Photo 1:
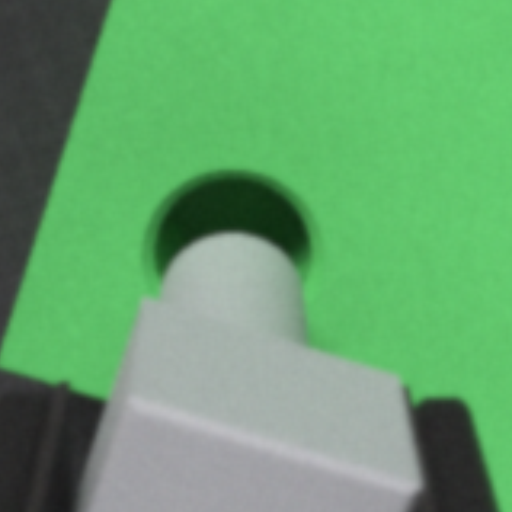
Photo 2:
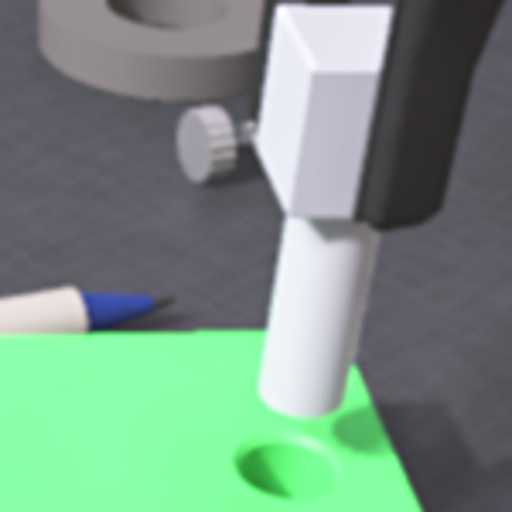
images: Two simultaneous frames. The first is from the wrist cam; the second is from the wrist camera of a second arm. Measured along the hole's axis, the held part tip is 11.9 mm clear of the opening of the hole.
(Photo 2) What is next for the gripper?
It's lined up and straight, so slide it straight in.
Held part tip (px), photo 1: (232, 303)
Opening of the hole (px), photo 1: (232, 257)
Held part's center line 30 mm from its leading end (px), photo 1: (229, 454)
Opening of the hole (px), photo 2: (288, 465)
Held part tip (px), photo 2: (302, 392)
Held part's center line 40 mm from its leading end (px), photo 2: (356, 100)
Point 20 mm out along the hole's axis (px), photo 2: (312, 340)
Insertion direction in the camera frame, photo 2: [-0.07, 0.74, 0.67]
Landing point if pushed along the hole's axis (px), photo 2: (288, 465)
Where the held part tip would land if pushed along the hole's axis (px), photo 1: (232, 257)
